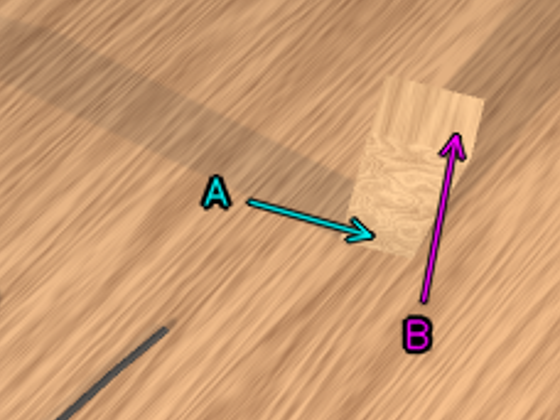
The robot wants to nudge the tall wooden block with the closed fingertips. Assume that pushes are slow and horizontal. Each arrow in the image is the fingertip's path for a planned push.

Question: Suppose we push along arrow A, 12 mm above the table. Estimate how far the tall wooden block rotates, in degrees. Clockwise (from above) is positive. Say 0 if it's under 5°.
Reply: -27
